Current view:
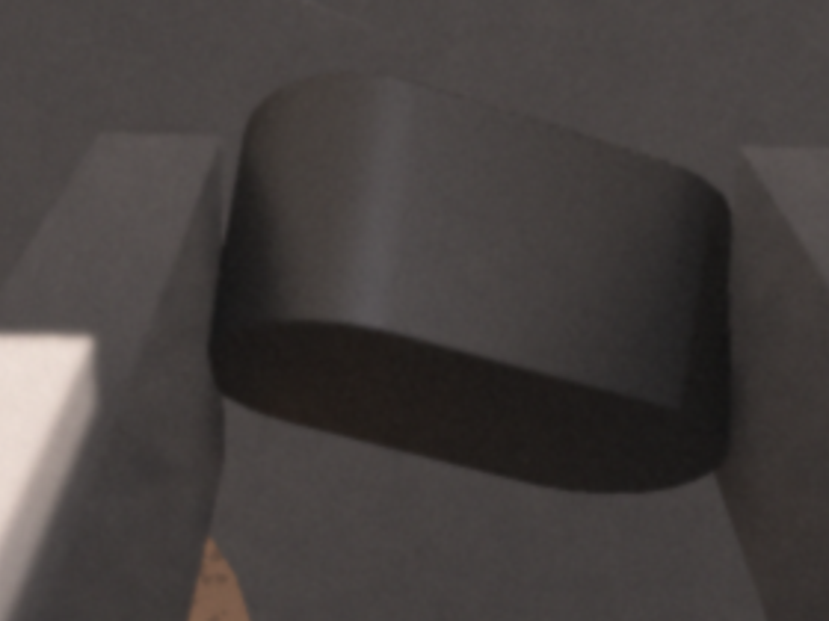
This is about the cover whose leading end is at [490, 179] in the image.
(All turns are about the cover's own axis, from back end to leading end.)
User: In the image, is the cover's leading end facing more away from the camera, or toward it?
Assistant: Away
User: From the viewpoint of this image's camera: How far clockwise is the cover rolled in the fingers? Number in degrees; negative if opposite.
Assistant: 22
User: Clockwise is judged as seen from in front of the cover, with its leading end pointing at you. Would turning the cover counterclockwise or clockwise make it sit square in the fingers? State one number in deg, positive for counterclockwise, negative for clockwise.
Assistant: -22
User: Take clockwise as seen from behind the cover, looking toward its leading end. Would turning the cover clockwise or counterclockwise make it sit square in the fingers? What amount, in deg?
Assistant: Counterclockwise, 22°
